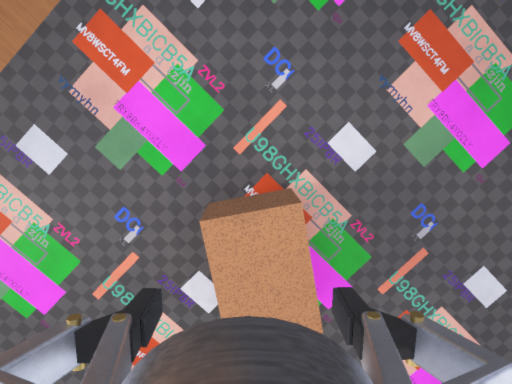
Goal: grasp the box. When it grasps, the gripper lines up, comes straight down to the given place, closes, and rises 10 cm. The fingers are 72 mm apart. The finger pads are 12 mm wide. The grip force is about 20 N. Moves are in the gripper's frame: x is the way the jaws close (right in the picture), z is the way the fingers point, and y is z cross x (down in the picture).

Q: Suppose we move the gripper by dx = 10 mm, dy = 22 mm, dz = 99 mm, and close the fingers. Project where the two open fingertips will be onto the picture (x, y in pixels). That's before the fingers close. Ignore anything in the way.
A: (211, 260) and (311, 260)

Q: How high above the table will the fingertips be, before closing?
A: 23 mm

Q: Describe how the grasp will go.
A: It's held firmly, and lifts cleanly.

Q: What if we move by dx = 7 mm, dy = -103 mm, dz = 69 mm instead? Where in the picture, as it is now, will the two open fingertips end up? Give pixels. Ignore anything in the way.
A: (196, 73) and (322, 74)

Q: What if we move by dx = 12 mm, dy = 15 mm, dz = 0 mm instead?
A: (192, 333) and (357, 331)
